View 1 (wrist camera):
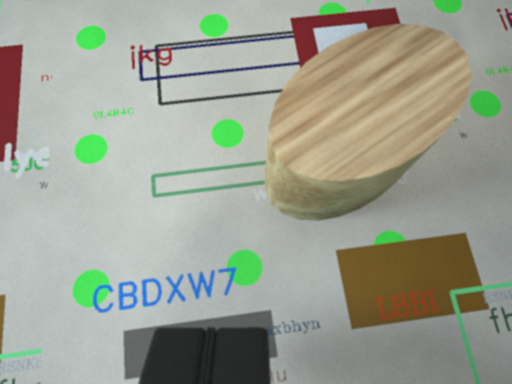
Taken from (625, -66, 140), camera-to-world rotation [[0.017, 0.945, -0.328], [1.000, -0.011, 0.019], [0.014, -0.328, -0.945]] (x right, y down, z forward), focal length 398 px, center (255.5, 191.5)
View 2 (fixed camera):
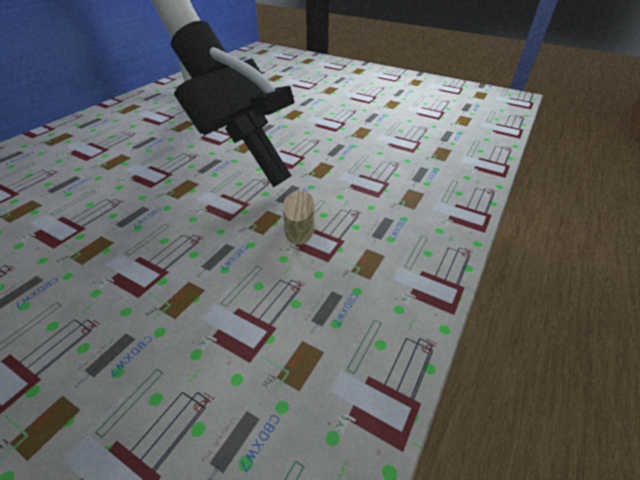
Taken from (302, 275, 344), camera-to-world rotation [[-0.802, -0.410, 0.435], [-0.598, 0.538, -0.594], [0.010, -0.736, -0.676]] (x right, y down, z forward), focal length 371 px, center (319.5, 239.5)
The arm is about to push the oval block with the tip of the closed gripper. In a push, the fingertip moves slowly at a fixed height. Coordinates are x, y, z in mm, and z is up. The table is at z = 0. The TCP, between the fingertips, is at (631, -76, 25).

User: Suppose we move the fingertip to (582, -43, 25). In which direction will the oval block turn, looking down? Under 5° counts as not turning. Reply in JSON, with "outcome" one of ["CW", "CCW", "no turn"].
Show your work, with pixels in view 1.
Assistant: The push goes from (212, 356) to (321, 183).
In view 1, it goes mostly up.
The center of mass is at (355, 130). Projected to the push's height, it's at (359, 123).
The push's line passes through the center of mass.
Pushing up, through the center of mass, slides it with almost no turn.
Answer: {"outcome": "no turn"}

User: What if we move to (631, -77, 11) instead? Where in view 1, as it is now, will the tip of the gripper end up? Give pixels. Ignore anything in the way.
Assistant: (214, 353)
